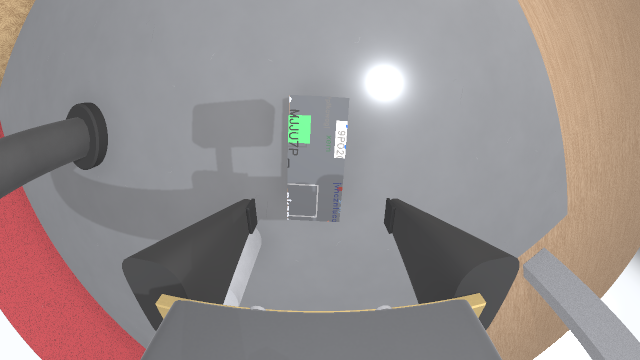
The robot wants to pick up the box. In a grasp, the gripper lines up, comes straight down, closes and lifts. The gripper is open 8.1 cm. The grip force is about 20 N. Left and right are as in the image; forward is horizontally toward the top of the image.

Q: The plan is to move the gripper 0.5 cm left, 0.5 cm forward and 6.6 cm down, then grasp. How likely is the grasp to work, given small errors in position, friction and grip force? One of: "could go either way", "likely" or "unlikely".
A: could go either way

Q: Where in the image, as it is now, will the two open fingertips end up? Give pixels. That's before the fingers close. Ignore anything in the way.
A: (268, 173) and (362, 173)

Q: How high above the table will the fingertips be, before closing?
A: 3.1 cm
